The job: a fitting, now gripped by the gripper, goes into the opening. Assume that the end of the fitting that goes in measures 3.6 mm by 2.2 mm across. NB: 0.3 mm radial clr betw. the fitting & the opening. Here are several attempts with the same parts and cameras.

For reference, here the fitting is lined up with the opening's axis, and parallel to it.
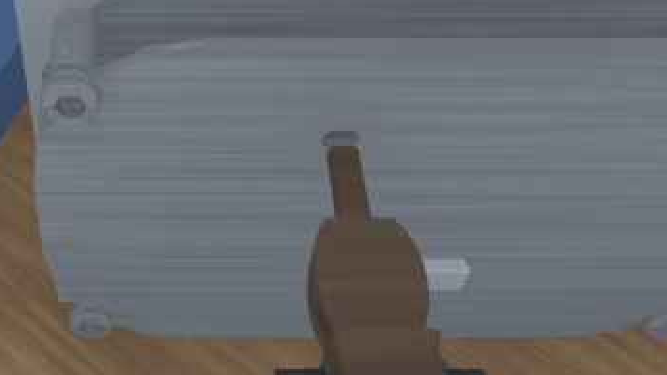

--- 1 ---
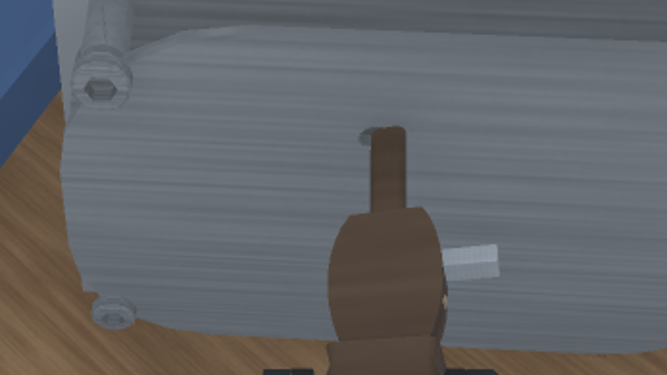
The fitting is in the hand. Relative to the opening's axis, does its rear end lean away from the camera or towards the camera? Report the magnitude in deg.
Away, 6°

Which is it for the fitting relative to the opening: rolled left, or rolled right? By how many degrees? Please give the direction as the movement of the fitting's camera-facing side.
Left, 22°

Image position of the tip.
(388, 133)

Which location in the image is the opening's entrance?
(379, 137)
